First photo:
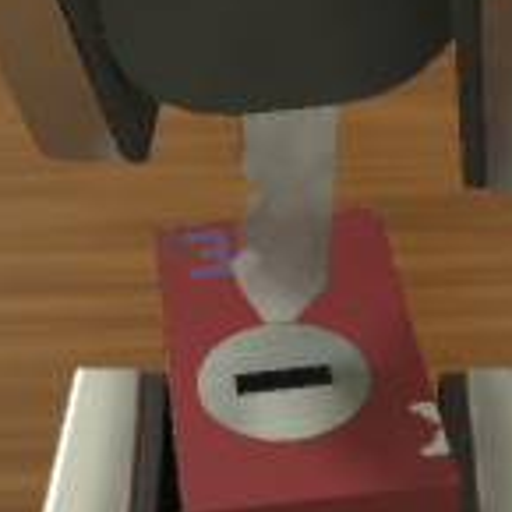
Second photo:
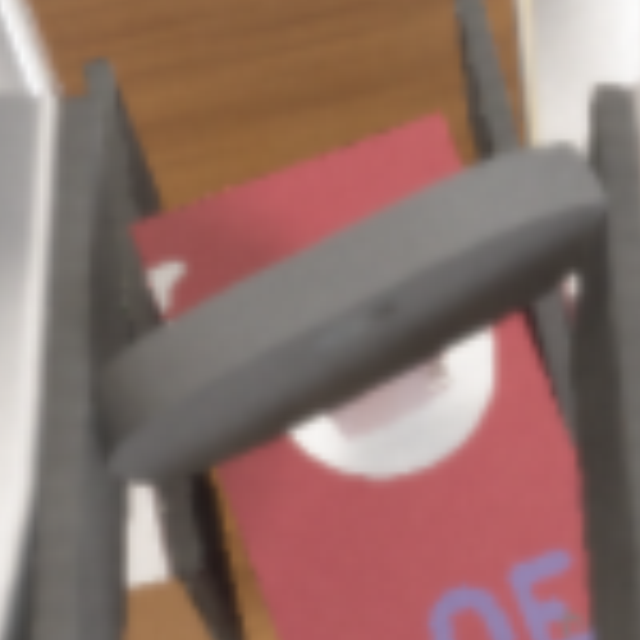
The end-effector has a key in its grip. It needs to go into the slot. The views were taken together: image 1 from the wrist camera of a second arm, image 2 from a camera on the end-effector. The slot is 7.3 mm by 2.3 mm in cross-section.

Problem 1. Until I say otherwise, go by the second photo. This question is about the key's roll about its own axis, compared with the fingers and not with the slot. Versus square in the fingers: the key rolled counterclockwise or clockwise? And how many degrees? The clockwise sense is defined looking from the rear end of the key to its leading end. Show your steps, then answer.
Across its leading end, its midline runs from [381, 410] to [414, 393]
Square in the fingers, that would run from [379, 402] to [416, 401]
So it's rolled about 26° counterclockwise
Final answer: 26 degrees counterclockwise
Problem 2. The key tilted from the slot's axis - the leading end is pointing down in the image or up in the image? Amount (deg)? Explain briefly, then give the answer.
Leading end at [398, 401]
30 mm back along its center line: [354, 324]
If it were straight, that would be at [393, 307]
The difference has a component of 16.7 px down in the image
At about 21.81 px/mm, that's 16.7 / 21.81 = 0.8 mm
Its rear end leans asin(0.8 / 30) = 2° that way, so its leading end points up in the image
Final answer: 2 degrees up
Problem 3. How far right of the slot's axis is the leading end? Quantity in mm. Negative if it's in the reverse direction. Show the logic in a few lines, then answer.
Leading end at [398, 401], slot at [380, 362]
Gap along the axis ≈ 4.0 mm
Pushed straight in, it lands at [398, 411]
Its miss has a component of 18.6 px right
Scale that way ≈ 17.63 px/mm
Offset = 18.6 / 17.63 = 1.1 mm
Final answer: 1.1
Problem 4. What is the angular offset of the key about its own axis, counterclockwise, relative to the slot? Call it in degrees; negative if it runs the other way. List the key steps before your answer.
Across its leading end, its midline runs from [381, 410] to [414, 393]
Matched to the slot, that would run from [380, 408] to [415, 395]
So it's rolled about 6° counterclockwise
Final answer: 6
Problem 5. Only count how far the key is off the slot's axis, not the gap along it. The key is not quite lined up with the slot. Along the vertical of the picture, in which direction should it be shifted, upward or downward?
Upward
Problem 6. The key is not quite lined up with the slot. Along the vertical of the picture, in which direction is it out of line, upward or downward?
Downward
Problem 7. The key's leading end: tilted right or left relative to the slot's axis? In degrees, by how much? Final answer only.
3 degrees right
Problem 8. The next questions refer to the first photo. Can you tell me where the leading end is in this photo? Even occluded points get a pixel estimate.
[276, 313]
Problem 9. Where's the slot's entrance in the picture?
[283, 379]
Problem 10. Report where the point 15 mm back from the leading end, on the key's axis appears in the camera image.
[282, 144]
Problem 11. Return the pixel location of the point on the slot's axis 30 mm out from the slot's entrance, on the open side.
[267, 25]
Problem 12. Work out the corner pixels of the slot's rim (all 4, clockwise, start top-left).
[233, 374], [329, 364], [333, 384], [237, 395]
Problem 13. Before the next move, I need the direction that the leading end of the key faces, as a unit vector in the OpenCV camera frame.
[-0.04, 0.77, 0.64]
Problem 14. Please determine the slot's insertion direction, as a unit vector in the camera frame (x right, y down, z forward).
[0.02, 0.76, 0.65]
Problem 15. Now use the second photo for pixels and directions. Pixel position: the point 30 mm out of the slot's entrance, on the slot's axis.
[371, 262]
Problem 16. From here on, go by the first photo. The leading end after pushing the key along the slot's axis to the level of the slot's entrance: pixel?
[278, 353]
